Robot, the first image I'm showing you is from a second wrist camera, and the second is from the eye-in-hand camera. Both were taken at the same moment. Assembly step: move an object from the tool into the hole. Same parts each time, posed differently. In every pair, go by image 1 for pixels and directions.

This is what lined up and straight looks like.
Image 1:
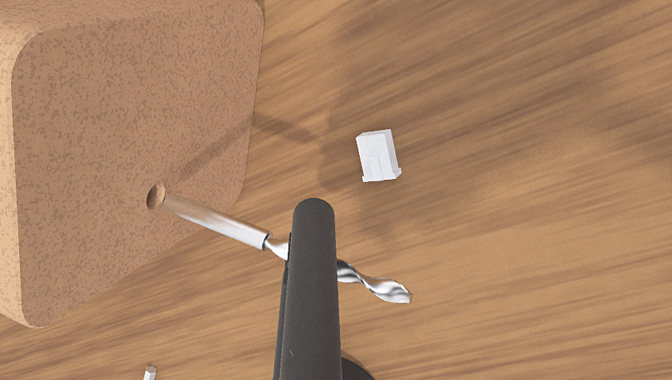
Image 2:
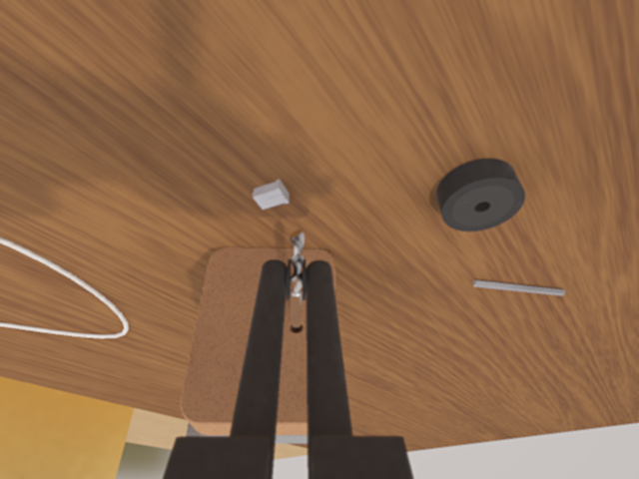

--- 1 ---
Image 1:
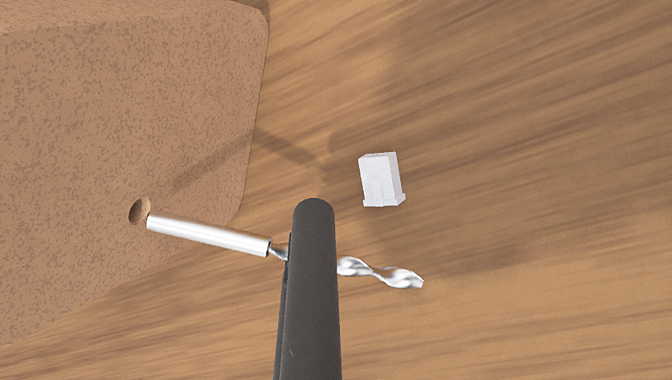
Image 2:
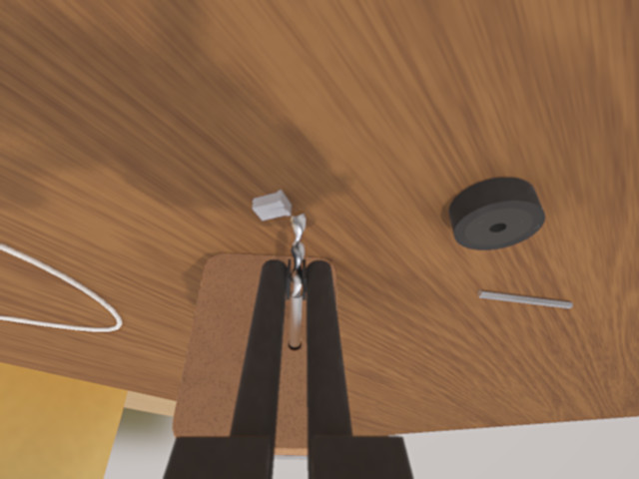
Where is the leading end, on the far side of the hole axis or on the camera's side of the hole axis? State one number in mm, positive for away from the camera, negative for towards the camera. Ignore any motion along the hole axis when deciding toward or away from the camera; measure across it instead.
-1

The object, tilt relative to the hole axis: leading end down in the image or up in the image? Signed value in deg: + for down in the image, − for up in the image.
13
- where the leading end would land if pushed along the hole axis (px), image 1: (135, 212)

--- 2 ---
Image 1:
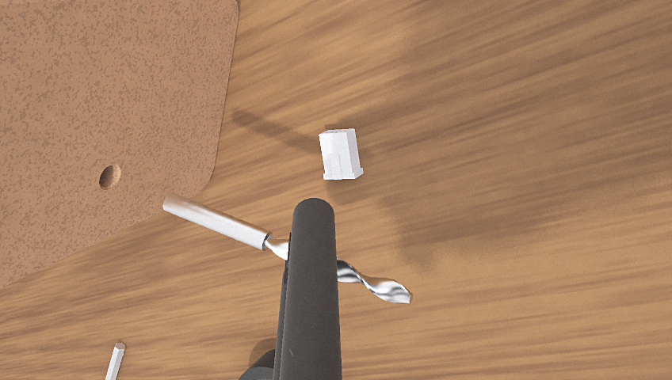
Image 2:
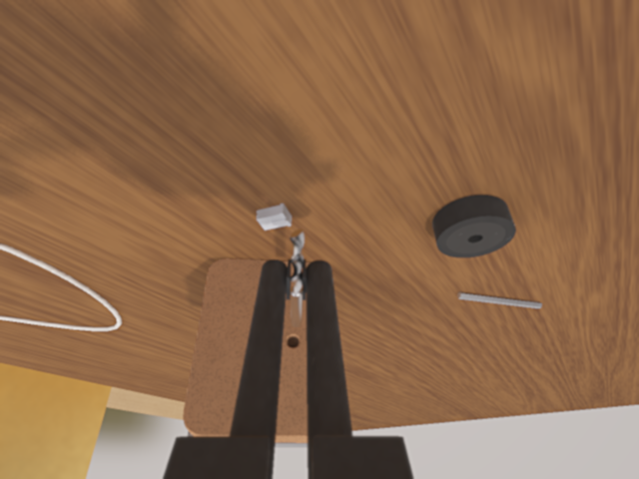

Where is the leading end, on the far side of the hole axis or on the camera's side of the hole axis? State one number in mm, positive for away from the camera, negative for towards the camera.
3

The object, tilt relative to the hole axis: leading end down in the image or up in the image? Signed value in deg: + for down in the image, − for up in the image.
5
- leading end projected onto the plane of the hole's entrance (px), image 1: (118, 175)

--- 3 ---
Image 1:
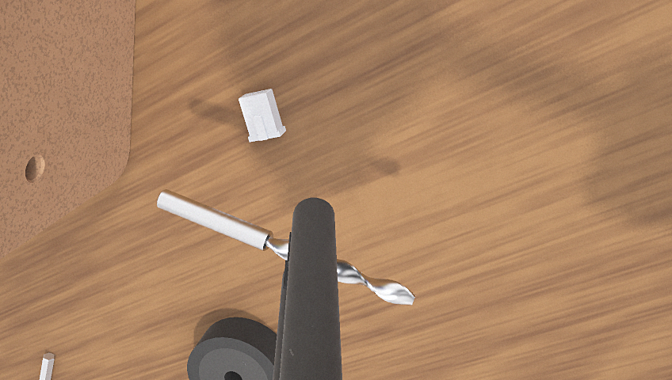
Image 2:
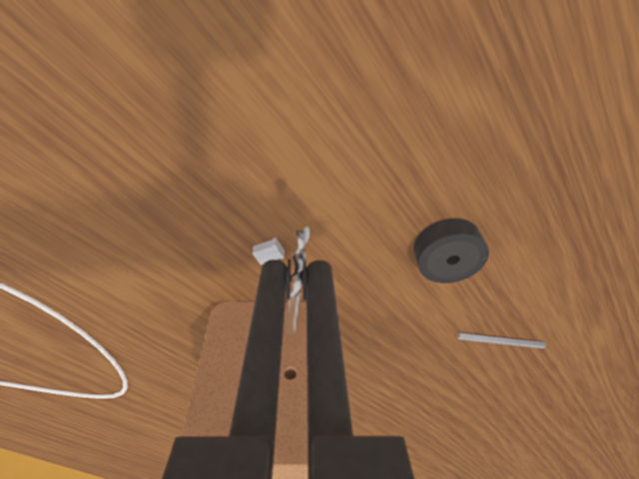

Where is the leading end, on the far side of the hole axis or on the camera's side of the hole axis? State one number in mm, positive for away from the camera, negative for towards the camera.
3

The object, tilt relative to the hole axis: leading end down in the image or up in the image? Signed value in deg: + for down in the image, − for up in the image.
-6
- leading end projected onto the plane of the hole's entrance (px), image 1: (43, 164)

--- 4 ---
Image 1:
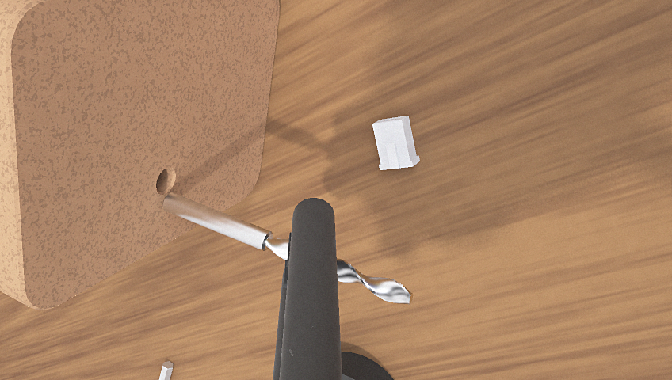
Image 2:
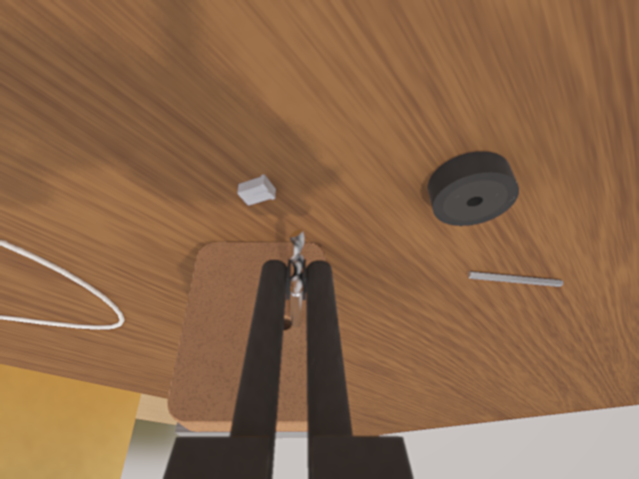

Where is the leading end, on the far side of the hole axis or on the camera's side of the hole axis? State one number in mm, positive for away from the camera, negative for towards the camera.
3

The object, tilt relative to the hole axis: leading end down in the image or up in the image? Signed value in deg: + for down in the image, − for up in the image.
1
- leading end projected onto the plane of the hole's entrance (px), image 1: (164, 200)
